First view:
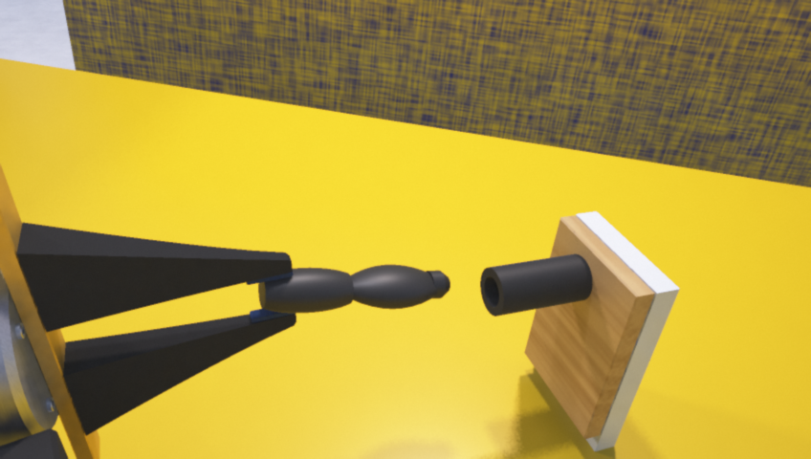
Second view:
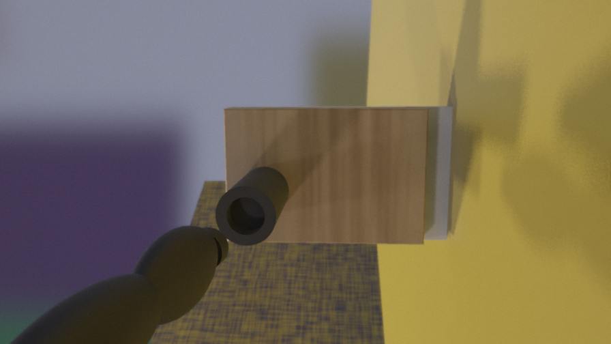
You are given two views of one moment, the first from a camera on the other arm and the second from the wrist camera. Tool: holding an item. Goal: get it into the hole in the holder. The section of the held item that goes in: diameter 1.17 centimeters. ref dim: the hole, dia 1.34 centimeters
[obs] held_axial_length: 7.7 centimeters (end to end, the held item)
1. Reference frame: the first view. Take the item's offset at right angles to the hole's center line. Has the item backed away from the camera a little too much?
No
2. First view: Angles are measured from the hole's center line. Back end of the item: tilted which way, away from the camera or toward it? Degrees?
Toward the camera, 5.2°
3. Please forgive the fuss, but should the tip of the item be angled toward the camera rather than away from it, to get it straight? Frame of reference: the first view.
Yes
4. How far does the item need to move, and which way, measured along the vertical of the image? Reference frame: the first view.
6.3 mm toward the bottom
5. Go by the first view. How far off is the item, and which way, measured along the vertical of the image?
6.3 mm toward the top
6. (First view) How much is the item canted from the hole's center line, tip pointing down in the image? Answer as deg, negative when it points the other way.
5.7
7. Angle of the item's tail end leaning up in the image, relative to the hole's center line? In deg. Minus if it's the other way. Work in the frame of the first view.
5.7
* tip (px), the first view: [446, 284]
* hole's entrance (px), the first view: [491, 291]
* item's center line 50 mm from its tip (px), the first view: [331, 289]
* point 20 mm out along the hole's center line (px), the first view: [449, 298]
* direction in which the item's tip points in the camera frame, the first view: [0.92, 0.00, 0.40]
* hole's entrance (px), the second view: [245, 216]
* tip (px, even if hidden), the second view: [214, 242]
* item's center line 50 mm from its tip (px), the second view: [120, 316]
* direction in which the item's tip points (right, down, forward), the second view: [0.20, -0.16, 0.97]
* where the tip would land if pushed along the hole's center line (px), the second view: [229, 224]
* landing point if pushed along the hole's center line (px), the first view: [490, 277]
